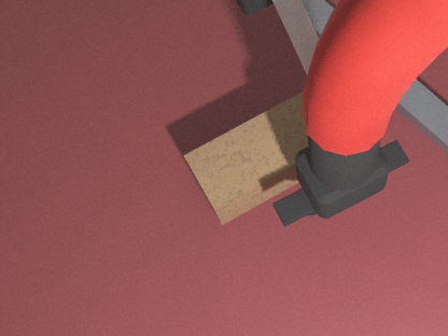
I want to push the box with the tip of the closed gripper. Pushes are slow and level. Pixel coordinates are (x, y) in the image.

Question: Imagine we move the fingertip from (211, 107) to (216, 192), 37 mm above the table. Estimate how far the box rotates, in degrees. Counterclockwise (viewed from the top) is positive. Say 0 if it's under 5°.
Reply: 35
